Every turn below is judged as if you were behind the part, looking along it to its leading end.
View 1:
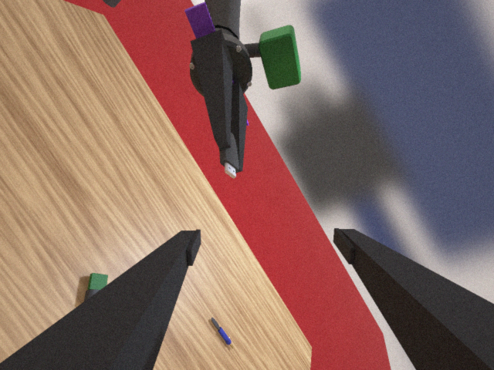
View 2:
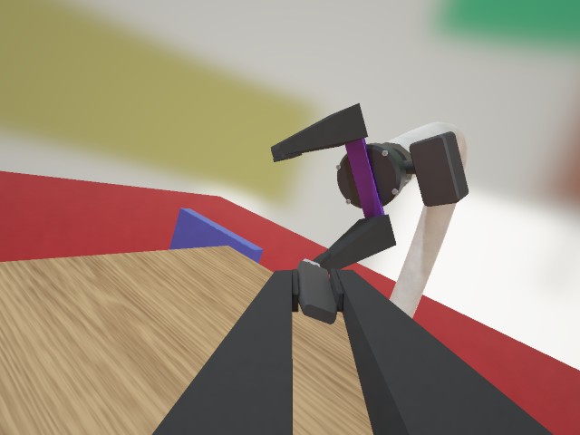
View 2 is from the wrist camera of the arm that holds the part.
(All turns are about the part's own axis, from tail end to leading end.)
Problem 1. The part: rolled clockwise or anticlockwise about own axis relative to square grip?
Clockwise
